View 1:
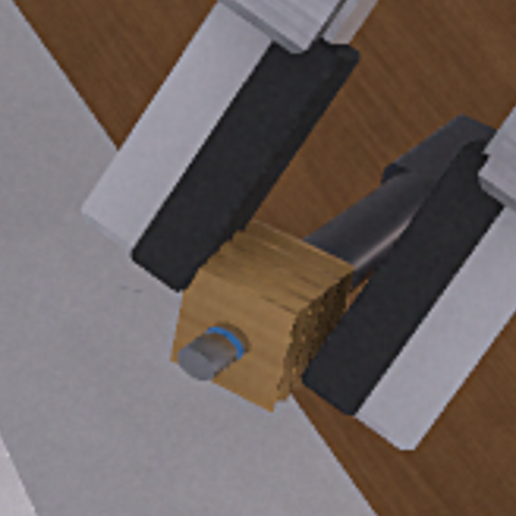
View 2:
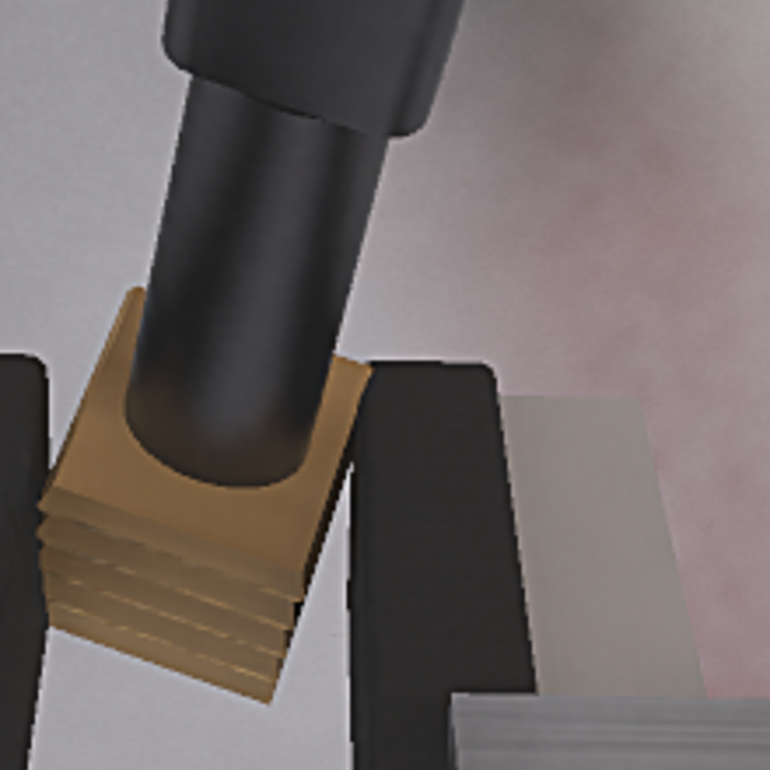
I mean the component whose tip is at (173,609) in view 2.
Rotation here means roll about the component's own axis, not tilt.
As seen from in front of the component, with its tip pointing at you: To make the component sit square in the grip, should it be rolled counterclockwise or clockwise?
Clockwise
